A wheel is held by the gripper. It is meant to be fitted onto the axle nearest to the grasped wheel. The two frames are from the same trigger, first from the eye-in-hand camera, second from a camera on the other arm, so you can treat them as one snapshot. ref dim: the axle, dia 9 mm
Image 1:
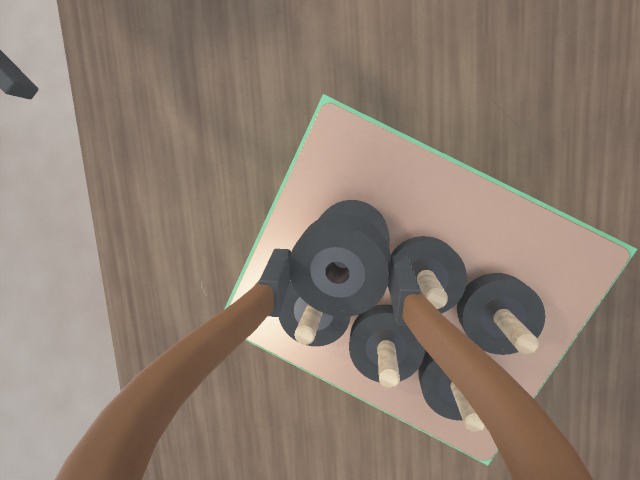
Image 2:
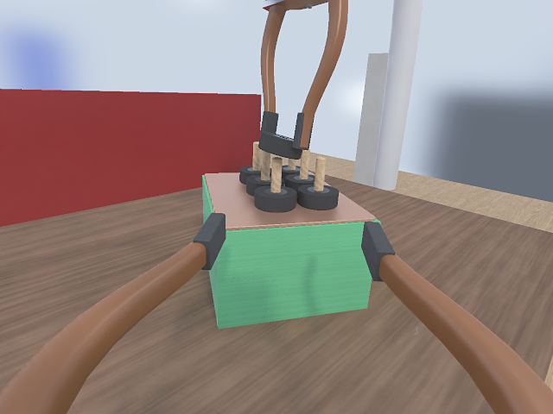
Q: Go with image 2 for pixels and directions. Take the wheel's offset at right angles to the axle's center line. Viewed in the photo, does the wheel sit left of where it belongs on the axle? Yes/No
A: No
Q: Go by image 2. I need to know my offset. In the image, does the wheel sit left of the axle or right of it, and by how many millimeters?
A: Right of it, 1.4 mm
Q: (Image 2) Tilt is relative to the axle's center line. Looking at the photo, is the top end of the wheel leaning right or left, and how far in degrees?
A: Right, 13°
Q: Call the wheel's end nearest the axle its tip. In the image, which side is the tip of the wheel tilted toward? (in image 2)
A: Left
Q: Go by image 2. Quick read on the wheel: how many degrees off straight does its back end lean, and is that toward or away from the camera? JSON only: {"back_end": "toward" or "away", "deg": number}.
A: {"back_end": "away", "deg": 3}
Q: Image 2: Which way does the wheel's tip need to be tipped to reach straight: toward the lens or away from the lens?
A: Away from the lens, by 3°.
